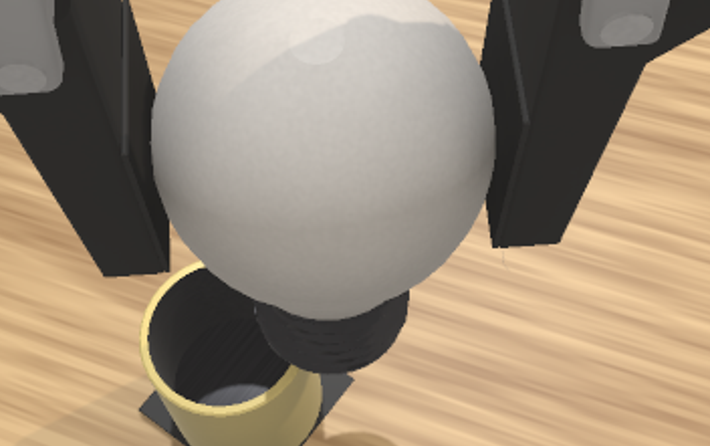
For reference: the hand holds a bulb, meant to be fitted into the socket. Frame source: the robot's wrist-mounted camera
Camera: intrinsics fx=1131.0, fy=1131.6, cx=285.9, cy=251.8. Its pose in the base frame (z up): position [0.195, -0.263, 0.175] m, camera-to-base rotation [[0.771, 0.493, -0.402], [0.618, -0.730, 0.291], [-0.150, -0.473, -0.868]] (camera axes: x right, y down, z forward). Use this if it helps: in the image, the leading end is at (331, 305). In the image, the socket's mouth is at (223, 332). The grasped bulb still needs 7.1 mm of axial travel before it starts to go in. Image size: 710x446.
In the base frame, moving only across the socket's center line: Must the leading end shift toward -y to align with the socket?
Yes
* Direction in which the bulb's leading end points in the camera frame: [0.06, 0.42, 0.90]
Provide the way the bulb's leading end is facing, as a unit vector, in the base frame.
[-0.11, -0.01, -0.99]
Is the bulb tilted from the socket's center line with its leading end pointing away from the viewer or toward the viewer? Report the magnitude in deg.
Away, 1°
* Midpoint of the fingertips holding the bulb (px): (324, 190)
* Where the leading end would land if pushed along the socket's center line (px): (333, 321)
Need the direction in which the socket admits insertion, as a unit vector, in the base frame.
[-0.07, 0.00, -1.00]
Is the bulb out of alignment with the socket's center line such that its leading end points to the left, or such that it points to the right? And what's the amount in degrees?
Left, 2°
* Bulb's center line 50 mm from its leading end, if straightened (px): (308, 152)
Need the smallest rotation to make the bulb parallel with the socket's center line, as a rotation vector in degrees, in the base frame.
[1, -2, 0]
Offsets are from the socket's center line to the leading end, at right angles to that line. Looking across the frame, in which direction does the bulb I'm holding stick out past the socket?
To the right.
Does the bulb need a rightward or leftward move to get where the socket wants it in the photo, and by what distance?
Leftward, 19 mm
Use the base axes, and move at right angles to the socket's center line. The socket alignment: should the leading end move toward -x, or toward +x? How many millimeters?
-x, 14 mm
